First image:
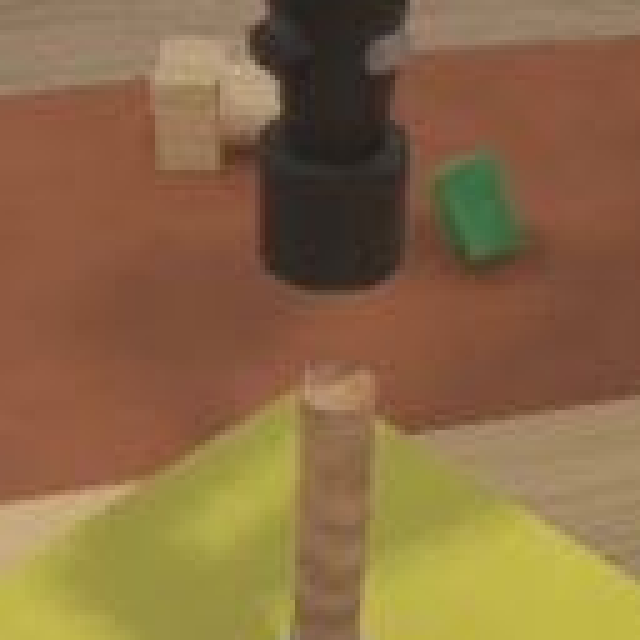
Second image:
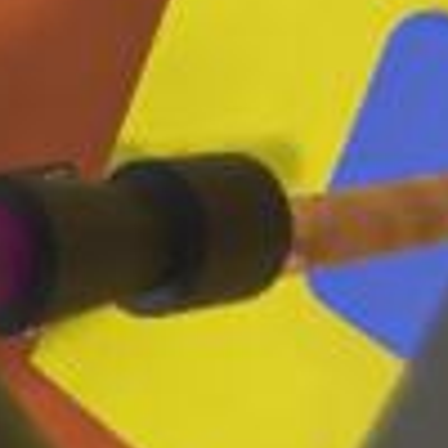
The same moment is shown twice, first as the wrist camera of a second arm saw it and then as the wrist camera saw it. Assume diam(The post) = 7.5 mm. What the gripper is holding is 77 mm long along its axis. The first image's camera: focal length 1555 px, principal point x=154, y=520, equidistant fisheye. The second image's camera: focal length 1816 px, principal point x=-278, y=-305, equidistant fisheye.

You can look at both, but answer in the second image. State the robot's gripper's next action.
Move the gripped attachment 1.6 mm toward the bottom of the picture and 4.2 mm further from the camera. Then guide it straight on.
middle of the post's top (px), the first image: x=339, y=381
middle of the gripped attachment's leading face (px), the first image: x=331, y=254
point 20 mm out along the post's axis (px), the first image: x=347, y=199
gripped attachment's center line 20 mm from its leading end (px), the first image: x=336, y=57
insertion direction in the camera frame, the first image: [0.04, 0.73, 0.68]
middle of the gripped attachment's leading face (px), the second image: x=233, y=227
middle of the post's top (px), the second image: x=275, y=238
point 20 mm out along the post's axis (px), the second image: x=134, y=261
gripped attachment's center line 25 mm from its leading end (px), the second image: x=34, y=252
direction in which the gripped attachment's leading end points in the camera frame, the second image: [0.81, 0.13, 0.58]
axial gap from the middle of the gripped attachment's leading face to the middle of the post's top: 11.3 mm
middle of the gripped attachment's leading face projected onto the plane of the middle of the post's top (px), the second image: x=309, y=215
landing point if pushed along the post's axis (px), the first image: x=327, y=352
